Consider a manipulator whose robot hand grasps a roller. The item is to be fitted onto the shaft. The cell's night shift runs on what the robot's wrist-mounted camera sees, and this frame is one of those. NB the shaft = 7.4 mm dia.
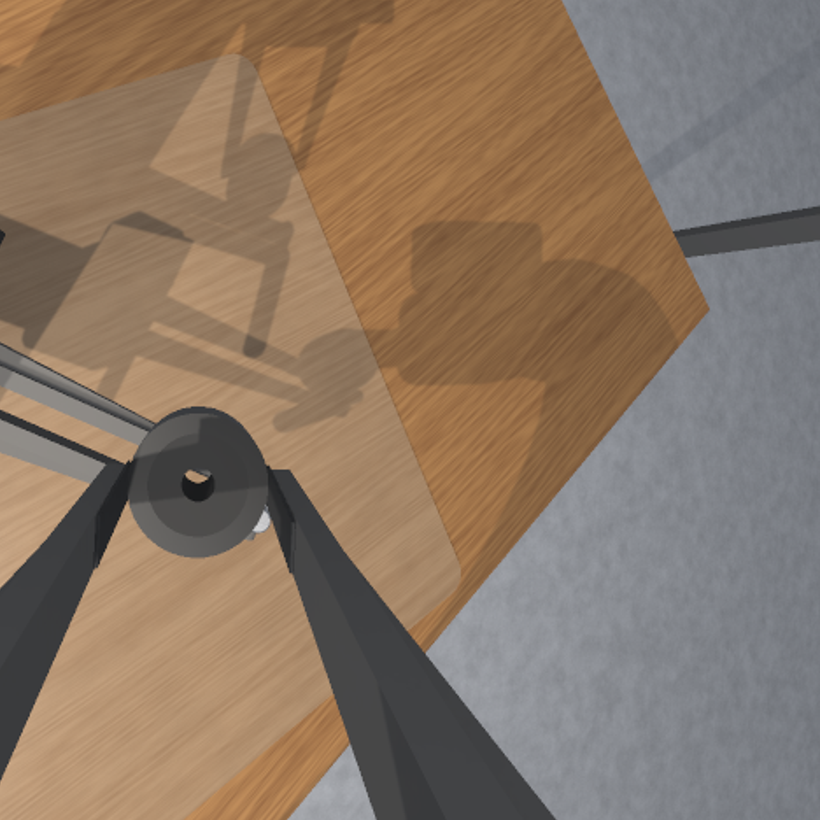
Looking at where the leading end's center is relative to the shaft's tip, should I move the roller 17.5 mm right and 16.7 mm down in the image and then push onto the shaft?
Yes. It's already straight, so go ahead.
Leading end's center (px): (198, 467)
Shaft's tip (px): (258, 520)
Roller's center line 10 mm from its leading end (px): (198, 475)
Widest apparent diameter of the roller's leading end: 125 px
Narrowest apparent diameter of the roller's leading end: 121 px
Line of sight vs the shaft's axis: 17°
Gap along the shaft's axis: 8.4 mm
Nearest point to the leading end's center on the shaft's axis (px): (261, 529)
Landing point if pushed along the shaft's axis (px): (198, 462)
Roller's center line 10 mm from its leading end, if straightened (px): (197, 475)
